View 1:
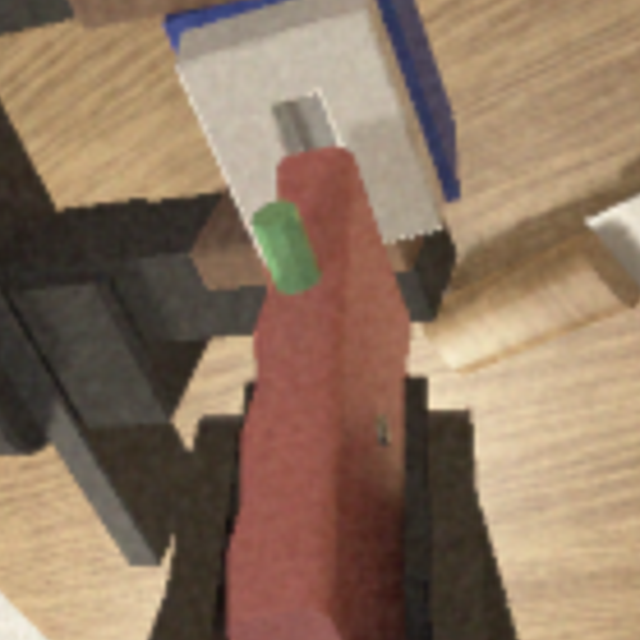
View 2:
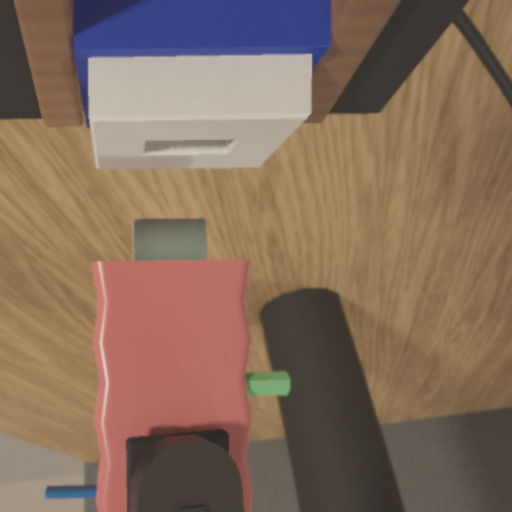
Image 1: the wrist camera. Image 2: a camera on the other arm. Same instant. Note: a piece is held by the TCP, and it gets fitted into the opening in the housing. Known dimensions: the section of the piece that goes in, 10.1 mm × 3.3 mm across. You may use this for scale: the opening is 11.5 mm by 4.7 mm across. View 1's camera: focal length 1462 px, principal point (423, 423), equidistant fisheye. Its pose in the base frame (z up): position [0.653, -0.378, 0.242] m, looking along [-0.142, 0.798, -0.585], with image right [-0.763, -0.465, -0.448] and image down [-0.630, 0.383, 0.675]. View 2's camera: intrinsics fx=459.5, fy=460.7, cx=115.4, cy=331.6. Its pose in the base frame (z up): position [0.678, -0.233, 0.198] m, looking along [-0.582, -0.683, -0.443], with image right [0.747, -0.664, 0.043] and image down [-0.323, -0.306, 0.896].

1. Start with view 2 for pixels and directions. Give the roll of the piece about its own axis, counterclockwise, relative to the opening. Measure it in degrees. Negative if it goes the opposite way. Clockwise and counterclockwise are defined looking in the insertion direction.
-2
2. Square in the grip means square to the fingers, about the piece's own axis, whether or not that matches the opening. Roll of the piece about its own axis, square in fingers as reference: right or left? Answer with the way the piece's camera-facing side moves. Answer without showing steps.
left
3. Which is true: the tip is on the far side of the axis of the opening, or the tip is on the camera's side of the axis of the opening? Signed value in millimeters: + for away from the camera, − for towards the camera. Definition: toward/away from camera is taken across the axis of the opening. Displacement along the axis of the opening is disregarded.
3
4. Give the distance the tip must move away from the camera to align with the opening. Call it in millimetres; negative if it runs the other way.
-3
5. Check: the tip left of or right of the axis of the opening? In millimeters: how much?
3 mm left
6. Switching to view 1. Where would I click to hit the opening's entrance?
(313, 150)
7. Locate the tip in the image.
(348, 216)
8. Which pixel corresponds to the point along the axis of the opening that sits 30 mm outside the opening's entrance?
(299, 351)
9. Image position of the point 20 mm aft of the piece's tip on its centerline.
(340, 357)
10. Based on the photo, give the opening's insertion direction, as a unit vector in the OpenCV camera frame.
[-0.02, -0.67, 0.74]
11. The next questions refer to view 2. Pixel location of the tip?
(168, 221)
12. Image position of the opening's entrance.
(187, 147)
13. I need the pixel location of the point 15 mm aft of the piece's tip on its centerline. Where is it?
(170, 327)
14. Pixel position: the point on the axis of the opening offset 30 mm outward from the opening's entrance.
(189, 370)
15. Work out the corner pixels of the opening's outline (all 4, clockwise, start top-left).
(146, 141), (235, 140), (226, 153), (143, 154)
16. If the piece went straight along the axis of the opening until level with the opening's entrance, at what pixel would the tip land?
(167, 155)
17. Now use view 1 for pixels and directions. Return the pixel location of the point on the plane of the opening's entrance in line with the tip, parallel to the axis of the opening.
(350, 162)
